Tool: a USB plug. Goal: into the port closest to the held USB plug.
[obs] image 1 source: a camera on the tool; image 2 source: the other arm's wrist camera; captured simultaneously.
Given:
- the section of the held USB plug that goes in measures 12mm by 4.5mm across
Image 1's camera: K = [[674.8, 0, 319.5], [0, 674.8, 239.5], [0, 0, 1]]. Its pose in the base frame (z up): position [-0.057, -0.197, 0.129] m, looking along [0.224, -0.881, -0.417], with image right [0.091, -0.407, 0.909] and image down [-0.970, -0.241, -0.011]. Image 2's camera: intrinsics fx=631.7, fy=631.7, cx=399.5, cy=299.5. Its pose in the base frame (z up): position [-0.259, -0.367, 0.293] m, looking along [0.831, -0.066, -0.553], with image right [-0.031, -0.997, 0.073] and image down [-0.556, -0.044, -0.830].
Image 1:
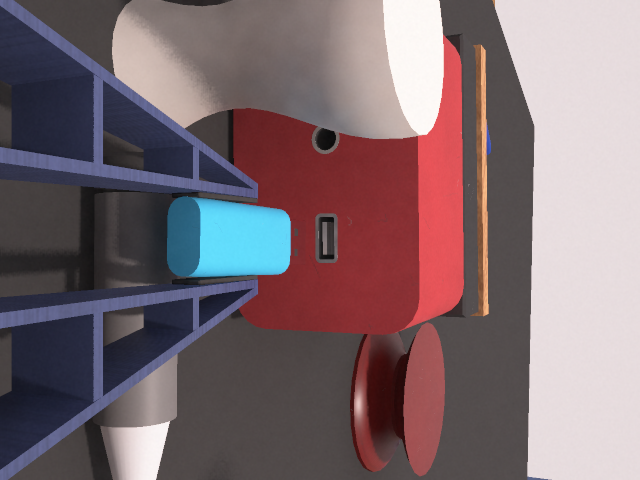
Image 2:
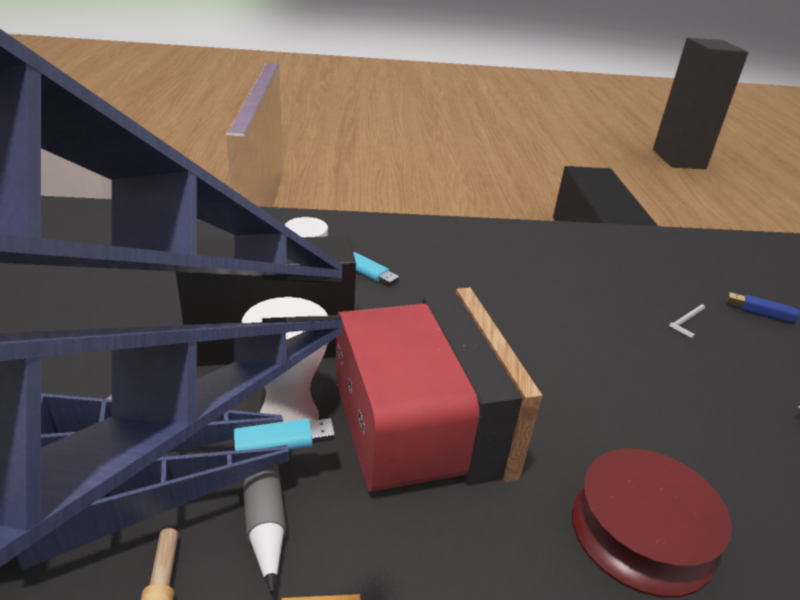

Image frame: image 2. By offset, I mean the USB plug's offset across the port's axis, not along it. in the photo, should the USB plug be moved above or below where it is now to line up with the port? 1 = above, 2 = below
1

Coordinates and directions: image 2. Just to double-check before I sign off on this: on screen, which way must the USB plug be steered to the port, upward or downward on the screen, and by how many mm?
Upward, 1.8 mm

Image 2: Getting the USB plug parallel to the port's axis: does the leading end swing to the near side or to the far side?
far side
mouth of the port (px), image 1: [326, 238]
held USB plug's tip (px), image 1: [298, 242]
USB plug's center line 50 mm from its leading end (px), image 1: [184, 236]
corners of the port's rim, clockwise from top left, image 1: [318, 217], [334, 216], [334, 259], [319, 259]
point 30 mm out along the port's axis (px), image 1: [277, 238]
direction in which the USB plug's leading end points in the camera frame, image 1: [0.44, 0.03, 0.90]
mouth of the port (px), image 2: [361, 421]
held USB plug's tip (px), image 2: [332, 429]
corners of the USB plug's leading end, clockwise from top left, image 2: [331, 418], [334, 434], [334, 440], [331, 424]
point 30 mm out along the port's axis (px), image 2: [305, 429]
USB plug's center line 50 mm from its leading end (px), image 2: [236, 442]
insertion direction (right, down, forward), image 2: [0.96, -0.09, 0.26]
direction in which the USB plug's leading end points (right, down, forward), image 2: [0.97, -0.10, 0.23]
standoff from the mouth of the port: 15.8 mm
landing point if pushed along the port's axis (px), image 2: [361, 424]
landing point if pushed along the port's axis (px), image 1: [322, 242]

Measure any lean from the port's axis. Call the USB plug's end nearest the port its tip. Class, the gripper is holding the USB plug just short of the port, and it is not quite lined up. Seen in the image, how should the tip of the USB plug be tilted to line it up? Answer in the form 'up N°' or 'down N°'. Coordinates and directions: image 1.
up 2°

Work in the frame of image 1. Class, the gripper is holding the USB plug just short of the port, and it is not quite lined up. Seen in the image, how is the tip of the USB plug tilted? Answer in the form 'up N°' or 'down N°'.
down 2°
